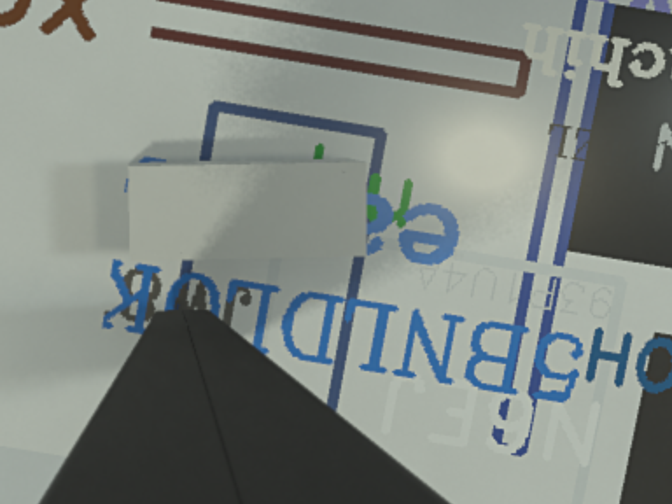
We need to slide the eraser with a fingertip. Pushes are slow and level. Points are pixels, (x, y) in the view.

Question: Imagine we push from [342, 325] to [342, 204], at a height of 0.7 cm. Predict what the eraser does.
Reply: It slides, and turns counterclockwise by about 30° (seen from above).
